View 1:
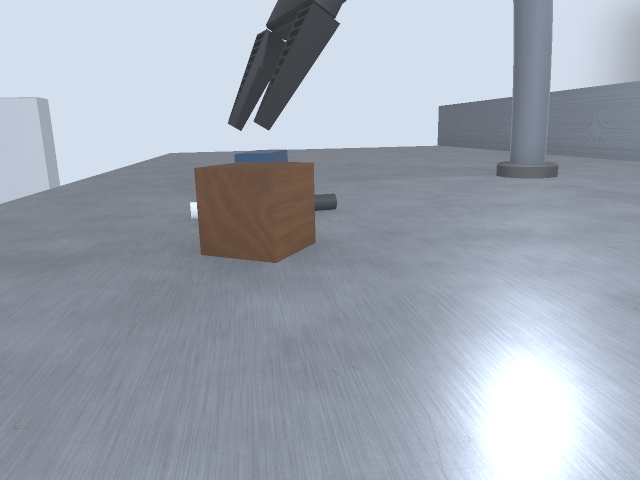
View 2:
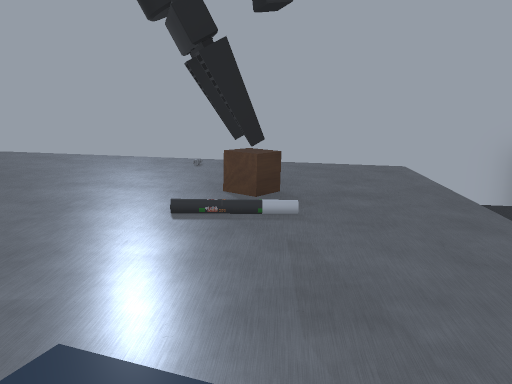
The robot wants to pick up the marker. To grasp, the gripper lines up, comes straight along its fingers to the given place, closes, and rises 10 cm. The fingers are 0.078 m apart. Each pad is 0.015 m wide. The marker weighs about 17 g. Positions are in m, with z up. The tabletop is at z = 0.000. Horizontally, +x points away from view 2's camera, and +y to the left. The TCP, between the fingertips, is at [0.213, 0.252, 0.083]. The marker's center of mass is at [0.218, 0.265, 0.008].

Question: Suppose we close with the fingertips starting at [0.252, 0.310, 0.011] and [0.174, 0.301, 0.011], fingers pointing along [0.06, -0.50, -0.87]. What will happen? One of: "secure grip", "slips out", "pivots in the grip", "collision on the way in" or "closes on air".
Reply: secure grip
